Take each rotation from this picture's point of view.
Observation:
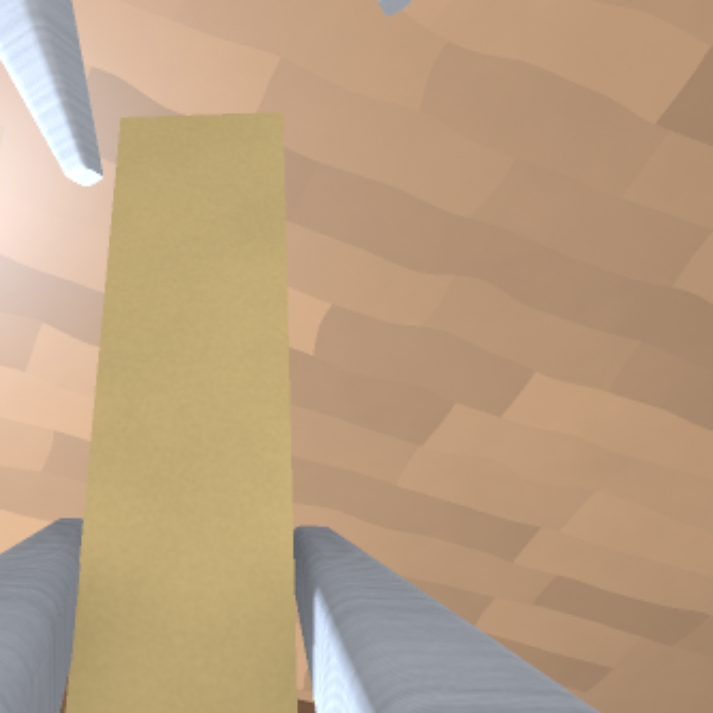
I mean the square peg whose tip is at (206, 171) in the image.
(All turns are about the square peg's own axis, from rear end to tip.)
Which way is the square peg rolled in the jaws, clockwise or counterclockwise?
counterclockwise

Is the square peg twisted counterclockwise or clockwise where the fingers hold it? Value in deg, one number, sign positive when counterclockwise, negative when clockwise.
5.4
